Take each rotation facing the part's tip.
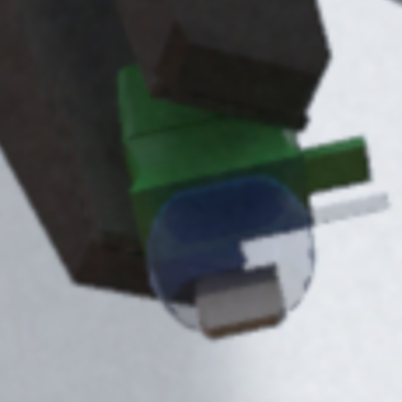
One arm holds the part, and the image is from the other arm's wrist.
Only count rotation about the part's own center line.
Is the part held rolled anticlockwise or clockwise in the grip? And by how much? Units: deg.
Anticlockwise, 32°
